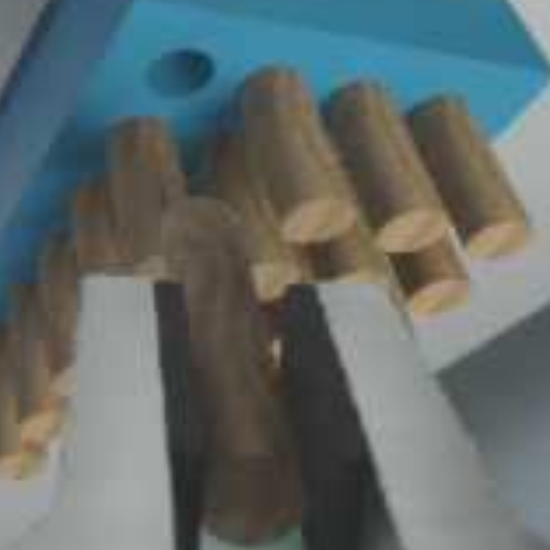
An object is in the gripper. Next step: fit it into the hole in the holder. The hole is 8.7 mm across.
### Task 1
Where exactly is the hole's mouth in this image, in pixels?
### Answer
(179, 74)

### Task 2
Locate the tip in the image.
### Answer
(201, 231)

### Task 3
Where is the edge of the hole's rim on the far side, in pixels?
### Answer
(185, 95)

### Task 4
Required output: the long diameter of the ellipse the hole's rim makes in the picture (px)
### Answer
73 px

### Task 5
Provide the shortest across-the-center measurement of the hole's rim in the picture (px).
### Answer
46 px

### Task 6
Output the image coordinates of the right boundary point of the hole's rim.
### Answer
(215, 65)

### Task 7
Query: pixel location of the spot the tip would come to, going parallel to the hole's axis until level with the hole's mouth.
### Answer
(165, 89)

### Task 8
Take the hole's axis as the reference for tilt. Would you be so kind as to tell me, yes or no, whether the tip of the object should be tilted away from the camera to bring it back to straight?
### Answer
No

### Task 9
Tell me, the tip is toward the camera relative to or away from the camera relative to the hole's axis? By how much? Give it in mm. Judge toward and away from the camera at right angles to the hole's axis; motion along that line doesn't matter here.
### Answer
Away, 2.2 mm

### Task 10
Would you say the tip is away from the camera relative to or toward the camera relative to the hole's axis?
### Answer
Away

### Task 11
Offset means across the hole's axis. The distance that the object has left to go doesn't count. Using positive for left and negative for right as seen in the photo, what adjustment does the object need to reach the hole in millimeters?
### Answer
-2.1 mm

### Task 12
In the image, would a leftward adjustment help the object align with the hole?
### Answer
No

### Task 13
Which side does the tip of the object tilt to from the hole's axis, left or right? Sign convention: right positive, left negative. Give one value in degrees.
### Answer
2
